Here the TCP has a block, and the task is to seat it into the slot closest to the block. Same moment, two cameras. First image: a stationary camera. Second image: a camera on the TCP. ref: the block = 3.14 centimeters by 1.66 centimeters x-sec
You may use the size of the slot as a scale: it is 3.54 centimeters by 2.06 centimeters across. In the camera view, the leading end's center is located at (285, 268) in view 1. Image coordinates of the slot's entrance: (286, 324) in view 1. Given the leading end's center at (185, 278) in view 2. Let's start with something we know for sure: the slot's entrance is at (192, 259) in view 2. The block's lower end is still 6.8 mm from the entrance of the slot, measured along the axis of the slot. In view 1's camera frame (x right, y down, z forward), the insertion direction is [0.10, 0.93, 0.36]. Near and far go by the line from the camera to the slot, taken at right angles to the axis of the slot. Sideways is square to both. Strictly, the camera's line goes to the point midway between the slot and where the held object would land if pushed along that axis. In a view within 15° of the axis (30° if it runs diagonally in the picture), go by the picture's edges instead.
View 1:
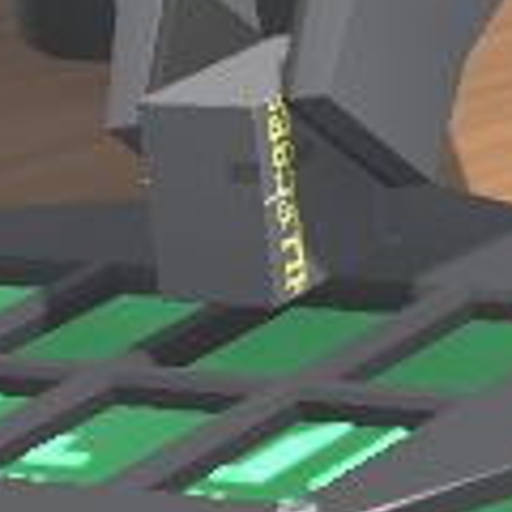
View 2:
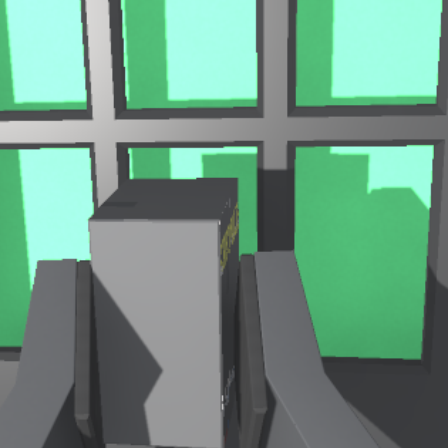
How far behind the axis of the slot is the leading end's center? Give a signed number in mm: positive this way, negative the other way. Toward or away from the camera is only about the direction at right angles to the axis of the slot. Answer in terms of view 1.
0.8
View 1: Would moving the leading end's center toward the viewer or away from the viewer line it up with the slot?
toward
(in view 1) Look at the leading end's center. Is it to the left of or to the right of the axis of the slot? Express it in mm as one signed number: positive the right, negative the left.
0.6
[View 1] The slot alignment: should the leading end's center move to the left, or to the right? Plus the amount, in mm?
0.6 mm left
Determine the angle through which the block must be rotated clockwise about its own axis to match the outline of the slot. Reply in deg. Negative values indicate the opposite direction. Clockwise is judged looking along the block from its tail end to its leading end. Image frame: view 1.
0
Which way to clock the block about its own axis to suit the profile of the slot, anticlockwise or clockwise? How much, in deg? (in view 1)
0°
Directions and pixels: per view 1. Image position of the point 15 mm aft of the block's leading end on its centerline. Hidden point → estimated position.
(272, 150)
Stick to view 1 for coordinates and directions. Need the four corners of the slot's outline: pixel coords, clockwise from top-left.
(138, 361), (291, 278), (430, 288), (281, 372)
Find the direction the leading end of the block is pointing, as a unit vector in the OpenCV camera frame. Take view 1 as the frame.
[0.10, 0.93, 0.36]
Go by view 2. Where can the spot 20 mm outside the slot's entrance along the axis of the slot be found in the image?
(172, 300)
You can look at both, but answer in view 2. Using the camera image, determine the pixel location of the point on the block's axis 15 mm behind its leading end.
(170, 311)
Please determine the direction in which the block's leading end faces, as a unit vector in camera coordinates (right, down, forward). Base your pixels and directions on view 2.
[0.17, -0.33, 0.93]
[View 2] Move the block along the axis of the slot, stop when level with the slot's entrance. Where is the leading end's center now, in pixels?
(191, 265)
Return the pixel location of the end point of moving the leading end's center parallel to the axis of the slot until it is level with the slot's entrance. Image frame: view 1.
(291, 321)
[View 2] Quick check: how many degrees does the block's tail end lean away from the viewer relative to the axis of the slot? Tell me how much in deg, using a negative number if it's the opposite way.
0
